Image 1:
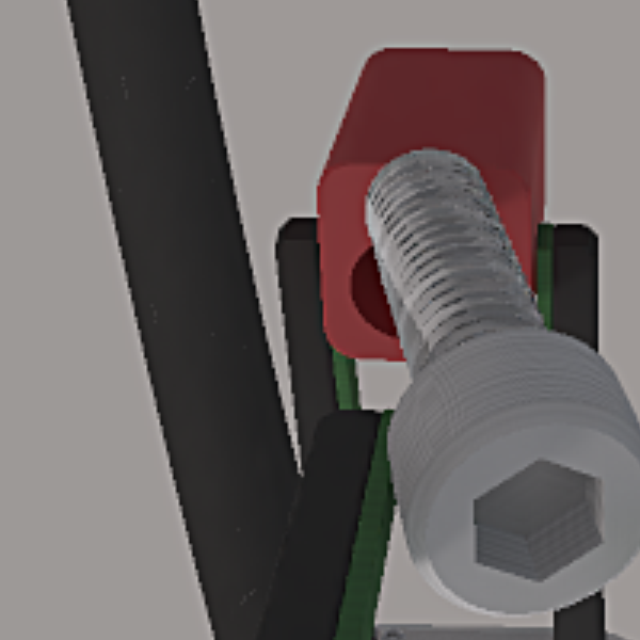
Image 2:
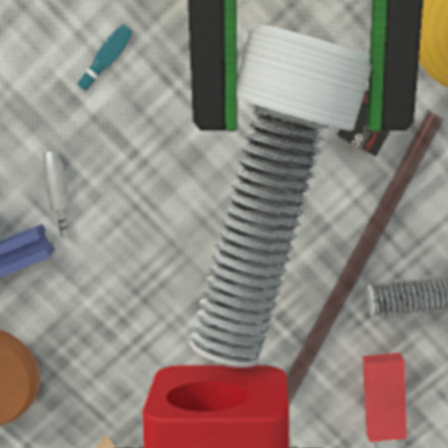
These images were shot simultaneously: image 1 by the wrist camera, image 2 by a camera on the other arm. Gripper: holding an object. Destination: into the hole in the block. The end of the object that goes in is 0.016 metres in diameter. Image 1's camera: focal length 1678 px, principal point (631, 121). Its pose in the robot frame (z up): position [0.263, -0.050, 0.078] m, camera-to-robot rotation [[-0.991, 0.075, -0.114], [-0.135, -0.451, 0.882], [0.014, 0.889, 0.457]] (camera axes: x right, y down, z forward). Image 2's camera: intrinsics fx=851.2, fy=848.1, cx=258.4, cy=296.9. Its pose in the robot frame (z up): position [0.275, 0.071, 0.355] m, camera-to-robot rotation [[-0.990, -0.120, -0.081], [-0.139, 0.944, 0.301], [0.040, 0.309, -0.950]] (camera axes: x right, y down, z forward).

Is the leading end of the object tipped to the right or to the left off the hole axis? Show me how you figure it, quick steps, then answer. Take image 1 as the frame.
Leading end at (425, 201)
50 mm back along its center line: (504, 421)
If it were straight, that would be at (368, 426)
The difference has a component of 130.2 px to the right
At about 9.85 px/mm, that's 130.2 / 9.85 = 13.2 mm
Its tail end leans asin(13.2 / 50) = 15° that way, so its leading end points to the left
Answer: left
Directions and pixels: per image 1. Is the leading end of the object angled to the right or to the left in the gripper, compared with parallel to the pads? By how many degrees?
left, 16°
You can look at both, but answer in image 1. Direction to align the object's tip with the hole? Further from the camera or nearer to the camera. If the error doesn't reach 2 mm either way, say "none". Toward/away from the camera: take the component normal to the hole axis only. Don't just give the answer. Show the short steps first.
Image 1: leading end at (425, 201), hole at (410, 288)
Image 2: leading end at (223, 353), hole at (207, 395)
Let g be the gap along the axis, d the offset away from image 1's camera, and s the offset to the right in image 1
s ≈ -0.9 mm
In image 1 it looks -11.2 mm out along the axis: 0.51 g + 0.86 d = -11.2
In image 2 it looks 8.9 mm out along the axis: 0.93 g - 0.35 d - 0.11 s = 8.9
Solving: g = 3.7 mm, d = -15.2 mm
Answer: further
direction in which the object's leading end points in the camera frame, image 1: [-0.27, -0.41, 0.87]
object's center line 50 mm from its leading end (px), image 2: (289, 125)
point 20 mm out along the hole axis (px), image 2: (205, 298)
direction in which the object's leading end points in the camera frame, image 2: [-0.27, 0.93, 0.25]
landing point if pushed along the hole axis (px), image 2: (223, 369)
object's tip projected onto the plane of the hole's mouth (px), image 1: (428, 188)
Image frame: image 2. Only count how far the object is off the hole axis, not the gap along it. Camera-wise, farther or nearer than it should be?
Farther
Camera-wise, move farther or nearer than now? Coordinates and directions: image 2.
Nearer
